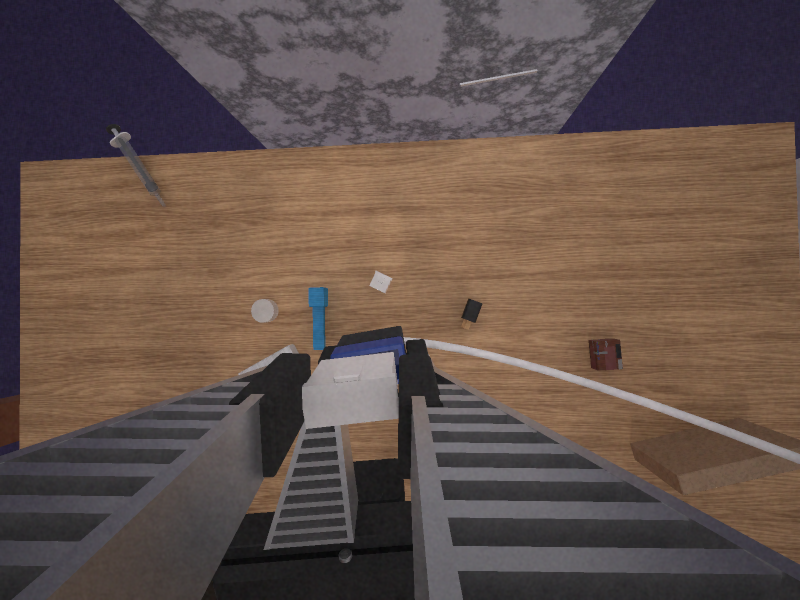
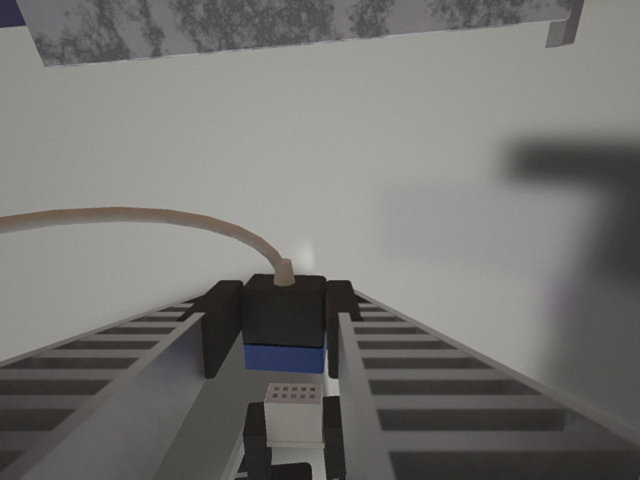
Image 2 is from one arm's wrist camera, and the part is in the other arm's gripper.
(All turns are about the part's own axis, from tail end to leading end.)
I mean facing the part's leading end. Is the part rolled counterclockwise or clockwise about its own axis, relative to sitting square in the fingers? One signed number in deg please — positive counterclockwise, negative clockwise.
-8

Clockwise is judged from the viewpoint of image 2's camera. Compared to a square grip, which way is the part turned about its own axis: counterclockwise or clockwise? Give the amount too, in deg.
Clockwise, 8°

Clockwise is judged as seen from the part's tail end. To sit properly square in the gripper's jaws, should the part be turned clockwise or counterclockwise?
Clockwise

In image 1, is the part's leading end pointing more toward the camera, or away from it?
Away

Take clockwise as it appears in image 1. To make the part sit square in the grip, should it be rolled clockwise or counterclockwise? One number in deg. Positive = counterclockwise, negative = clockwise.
-8
